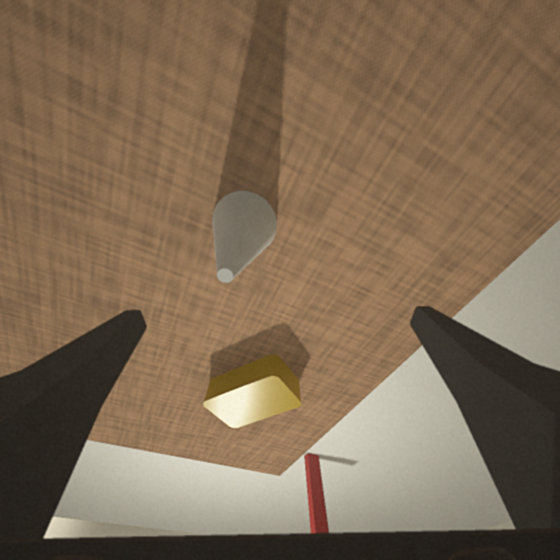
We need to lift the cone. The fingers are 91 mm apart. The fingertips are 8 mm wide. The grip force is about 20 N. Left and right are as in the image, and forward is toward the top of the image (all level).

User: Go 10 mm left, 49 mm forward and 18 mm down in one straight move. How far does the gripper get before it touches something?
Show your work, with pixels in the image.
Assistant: Path of the gripper's tip: (278, 316) to (244, 149)
Height above the table: 100 mm to 82 mm
Nothing is in the way.
Answer: All the way
